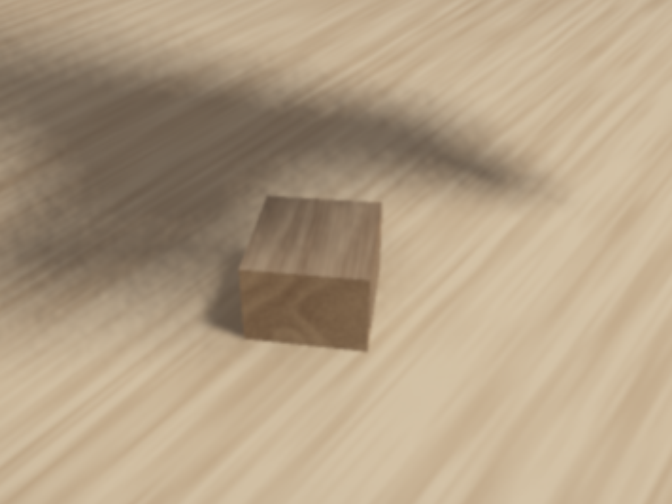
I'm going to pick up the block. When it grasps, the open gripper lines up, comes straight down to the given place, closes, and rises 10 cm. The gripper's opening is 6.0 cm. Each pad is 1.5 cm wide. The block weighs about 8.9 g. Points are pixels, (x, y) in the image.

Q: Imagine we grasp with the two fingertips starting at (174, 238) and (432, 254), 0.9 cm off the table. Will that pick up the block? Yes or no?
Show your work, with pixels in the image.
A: Way in: clear.
The fingers overlap it by 0.9 cm from their tips.
Width at the pads: 2.6 cm
Once gripped, the pads press on it head-on.
Weight: about 8.9 g
Center of mass: (314, 269), 1.0 cm horizontally from the middle of where it's gripped
The pads can hold that.
Answer: Yes
